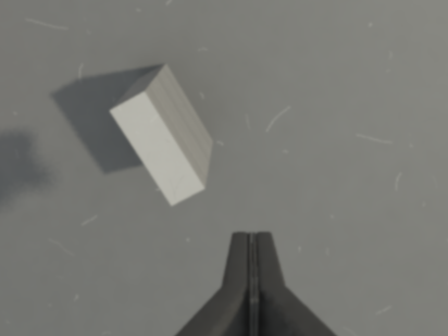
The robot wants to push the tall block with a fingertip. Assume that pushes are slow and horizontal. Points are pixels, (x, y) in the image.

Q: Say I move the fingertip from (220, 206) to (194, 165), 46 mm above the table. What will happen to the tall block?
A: It slides along with almost no turn.
